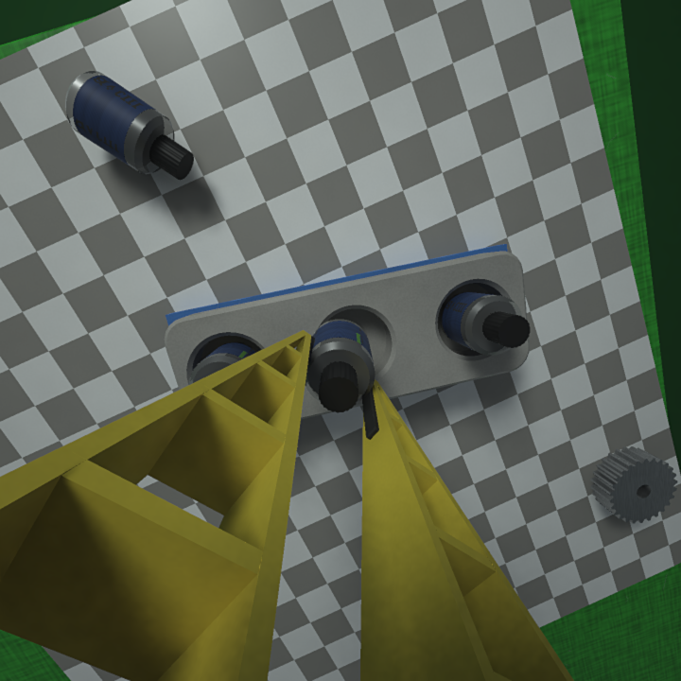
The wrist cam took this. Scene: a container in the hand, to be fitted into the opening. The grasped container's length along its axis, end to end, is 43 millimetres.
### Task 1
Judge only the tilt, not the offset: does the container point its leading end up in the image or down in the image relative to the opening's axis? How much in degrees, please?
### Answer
8.6° up
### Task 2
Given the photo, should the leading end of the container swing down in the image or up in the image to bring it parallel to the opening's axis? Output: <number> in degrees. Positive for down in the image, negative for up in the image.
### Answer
8.6
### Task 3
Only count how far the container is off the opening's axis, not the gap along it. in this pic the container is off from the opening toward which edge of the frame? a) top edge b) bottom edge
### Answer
a
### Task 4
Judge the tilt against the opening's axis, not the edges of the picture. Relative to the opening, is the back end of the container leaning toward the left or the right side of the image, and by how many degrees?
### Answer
Toward the left side, 5.6 degrees
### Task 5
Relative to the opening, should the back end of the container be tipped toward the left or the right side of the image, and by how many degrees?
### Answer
Toward the right side, 5.6 degrees
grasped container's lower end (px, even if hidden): (339, 345)
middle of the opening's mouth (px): (355, 347)
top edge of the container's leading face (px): (339, 322)
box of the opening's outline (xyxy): [317, 309, 392, 383]
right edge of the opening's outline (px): (392, 346)
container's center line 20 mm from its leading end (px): (339, 364)
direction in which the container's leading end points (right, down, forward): [0.01, -0.34, 0.94]
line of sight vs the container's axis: 20.7°
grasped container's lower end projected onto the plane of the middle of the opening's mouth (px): (338, 342)
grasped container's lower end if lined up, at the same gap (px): (357, 350)
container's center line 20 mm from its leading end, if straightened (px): (344, 357)
